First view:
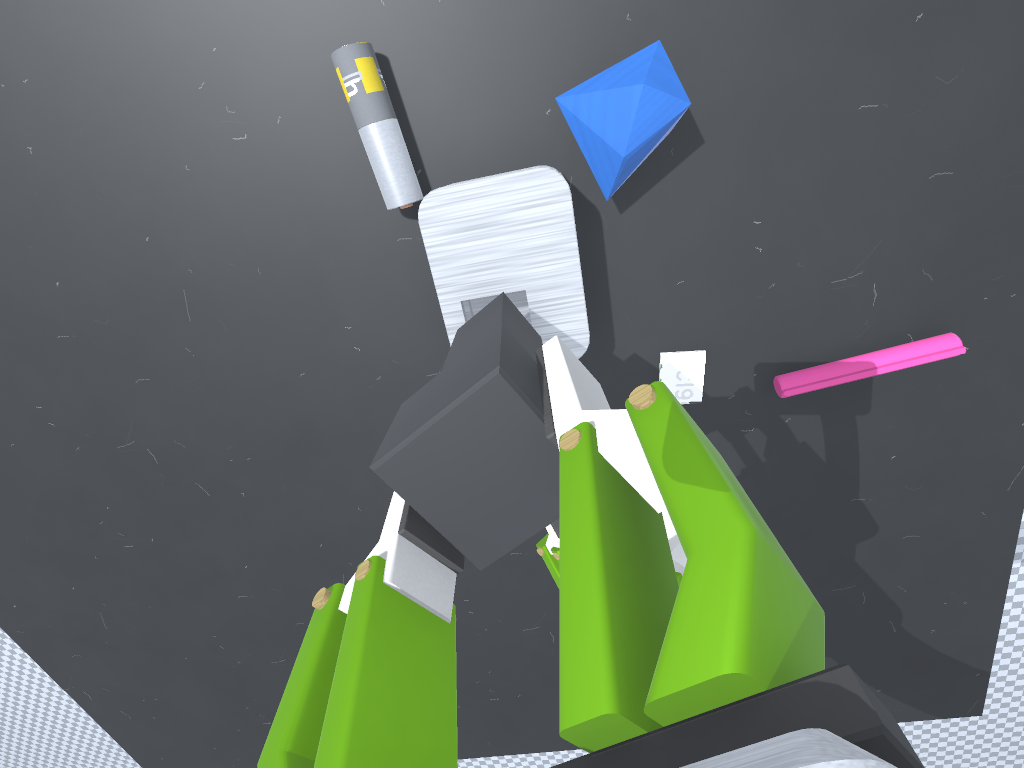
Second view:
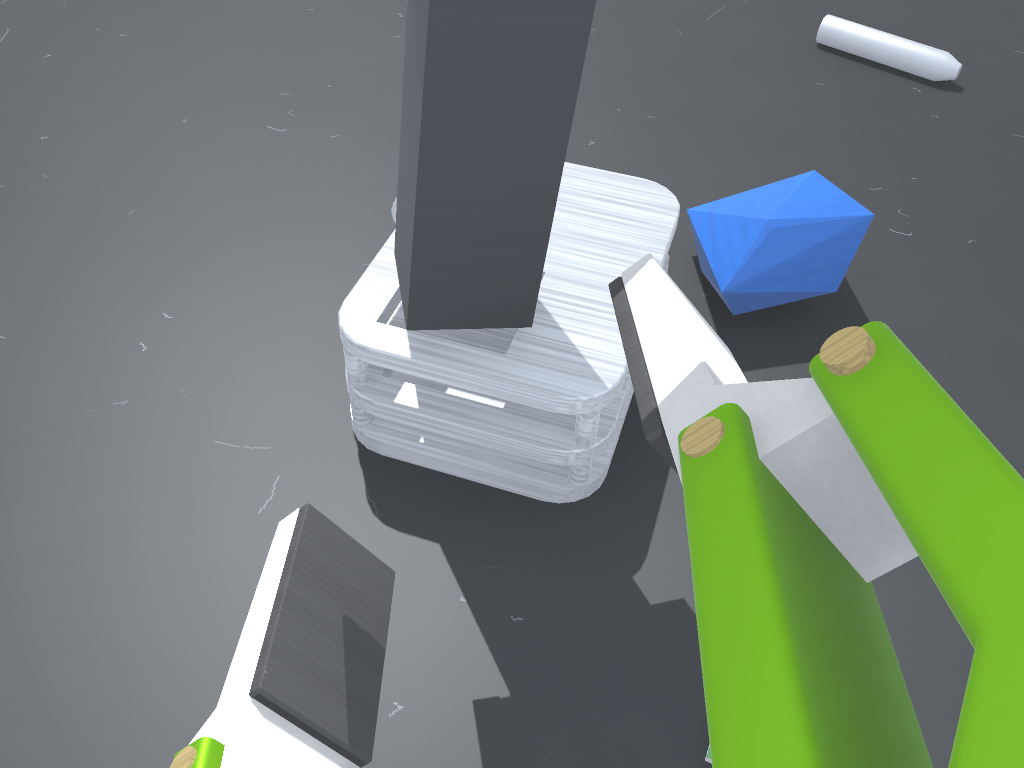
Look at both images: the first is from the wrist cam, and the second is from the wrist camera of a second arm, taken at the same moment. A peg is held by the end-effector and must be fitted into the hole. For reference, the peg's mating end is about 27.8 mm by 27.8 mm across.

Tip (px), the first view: [499, 333]
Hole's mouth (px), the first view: [499, 327]
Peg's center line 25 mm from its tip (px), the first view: [498, 349]
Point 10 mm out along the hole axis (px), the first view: [497, 334]
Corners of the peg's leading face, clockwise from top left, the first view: [457, 329], [503, 291], [541, 337], [495, 372]
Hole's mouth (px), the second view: [463, 296]
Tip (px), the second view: [460, 288]
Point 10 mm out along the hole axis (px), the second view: [463, 261]
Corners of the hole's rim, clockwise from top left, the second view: [427, 244], [545, 271], [505, 354], [375, 321]
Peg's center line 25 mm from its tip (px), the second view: [472, 195]
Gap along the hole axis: 3.7 mm
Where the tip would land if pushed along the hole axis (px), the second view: [460, 301]
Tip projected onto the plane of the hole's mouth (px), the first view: [500, 330]

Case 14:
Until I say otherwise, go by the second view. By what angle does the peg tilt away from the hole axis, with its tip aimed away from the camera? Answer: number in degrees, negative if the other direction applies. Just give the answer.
-1

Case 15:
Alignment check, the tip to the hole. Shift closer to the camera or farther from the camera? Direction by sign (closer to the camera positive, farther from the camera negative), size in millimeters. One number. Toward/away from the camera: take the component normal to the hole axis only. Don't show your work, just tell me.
-1.8

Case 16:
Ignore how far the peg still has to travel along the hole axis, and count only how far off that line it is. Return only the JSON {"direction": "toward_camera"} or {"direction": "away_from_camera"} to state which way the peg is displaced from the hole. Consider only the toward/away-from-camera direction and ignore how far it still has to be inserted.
{"direction": "toward_camera"}

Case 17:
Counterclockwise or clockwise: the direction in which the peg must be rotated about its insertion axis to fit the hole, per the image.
clockwise

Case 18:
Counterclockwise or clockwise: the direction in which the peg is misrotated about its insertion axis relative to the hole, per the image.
counterclockwise

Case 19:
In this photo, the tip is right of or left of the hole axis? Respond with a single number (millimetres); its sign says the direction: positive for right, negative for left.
-0.7

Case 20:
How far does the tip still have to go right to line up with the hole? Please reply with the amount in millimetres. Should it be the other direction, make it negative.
0.7

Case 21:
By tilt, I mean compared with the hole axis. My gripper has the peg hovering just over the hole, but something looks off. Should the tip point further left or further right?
Further right.

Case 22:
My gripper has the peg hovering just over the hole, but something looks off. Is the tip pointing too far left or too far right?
Too far left.
